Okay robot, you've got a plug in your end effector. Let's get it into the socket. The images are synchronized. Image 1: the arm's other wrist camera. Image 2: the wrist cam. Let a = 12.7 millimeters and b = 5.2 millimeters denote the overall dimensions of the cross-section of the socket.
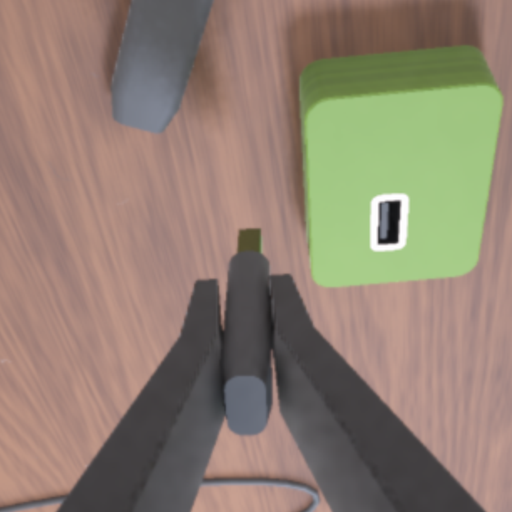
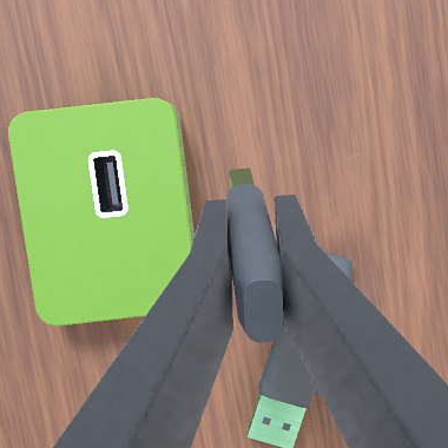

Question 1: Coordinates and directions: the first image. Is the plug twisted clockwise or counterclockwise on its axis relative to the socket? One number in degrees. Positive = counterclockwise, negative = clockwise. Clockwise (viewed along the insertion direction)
-3

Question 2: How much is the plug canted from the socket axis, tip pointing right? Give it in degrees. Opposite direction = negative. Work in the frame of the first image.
0

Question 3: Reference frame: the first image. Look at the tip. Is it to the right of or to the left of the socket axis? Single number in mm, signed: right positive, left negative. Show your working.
Tip at (251, 255), socket at (388, 223)
Gap along the axis ≈ 11.8 mm
Pushed straight in, it lands at (249, 218)
Its miss has a component of 137.7 px left
Scale that way ≈ 4.73 px/mm
Offset = 137.7 / 4.73 = 29.1 mm
Final answer: -29.1

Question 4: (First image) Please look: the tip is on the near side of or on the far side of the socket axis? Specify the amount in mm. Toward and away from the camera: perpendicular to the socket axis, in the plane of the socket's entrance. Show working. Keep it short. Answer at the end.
Tip at (251, 255), socket at (388, 223)
Gap along the axis ≈ 11.8 mm
Pushed straight in, it lands at (249, 218)
Its miss has a component of 26.9 px to the near side
Scale that way ≈ 3.65 px/mm
Offset = 26.9 / 3.65 = 7.4 mm
Final answer: near side, 7.4 mm

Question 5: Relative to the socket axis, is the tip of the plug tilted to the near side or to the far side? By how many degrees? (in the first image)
far side, 16°

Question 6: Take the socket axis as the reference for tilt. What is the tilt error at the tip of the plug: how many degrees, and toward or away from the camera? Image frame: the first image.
16° away from the camera

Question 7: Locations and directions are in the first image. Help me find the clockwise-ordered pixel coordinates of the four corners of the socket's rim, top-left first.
(377, 200), (402, 198), (399, 244), (376, 246)

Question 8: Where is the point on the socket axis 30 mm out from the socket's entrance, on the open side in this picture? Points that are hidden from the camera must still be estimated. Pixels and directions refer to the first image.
(413, 325)

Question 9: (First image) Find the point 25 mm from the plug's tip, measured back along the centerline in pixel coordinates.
(248, 318)

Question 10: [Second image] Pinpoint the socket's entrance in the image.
(108, 184)

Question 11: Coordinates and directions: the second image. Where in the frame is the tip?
(241, 195)

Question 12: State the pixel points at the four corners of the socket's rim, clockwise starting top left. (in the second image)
(92, 157), (115, 155), (123, 210), (100, 213)

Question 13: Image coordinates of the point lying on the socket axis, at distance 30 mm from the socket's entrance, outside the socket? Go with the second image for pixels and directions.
(82, 196)

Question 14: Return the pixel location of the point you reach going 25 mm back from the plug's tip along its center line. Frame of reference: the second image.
(250, 243)

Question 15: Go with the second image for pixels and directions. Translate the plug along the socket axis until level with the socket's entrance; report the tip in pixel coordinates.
(240, 190)

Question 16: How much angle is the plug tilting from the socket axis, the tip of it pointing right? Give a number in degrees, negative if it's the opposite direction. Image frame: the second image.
-3

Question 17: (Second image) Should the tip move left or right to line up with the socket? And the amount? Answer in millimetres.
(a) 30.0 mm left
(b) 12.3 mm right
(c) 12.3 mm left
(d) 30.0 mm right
a

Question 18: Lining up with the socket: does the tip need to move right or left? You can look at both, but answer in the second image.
left
